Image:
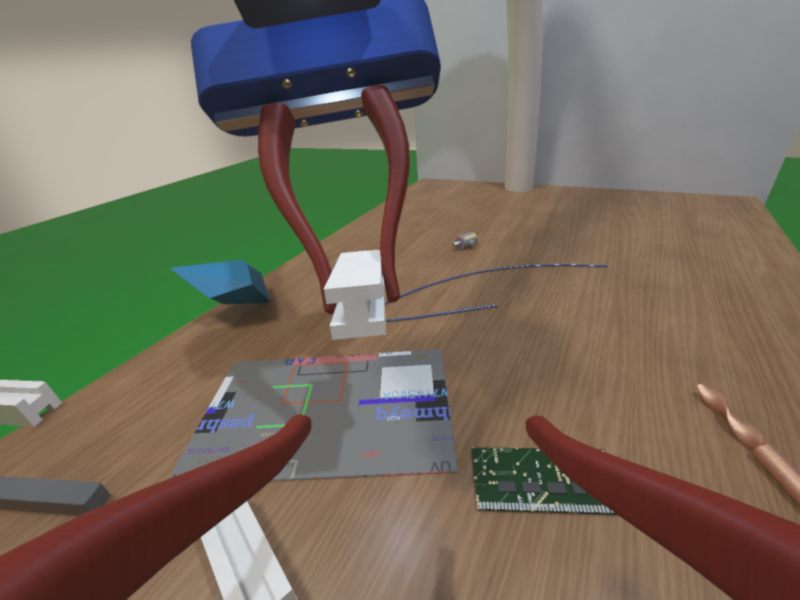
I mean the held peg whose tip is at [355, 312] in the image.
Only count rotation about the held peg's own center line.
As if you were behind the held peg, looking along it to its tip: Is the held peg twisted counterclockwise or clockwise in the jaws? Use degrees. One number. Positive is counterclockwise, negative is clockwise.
5
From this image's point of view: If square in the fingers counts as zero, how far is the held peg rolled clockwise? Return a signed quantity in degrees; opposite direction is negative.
5
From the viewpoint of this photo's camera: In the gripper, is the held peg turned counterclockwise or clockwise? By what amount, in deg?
Clockwise, 5°
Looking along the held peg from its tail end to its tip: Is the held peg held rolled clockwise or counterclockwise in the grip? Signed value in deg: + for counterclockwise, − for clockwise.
5
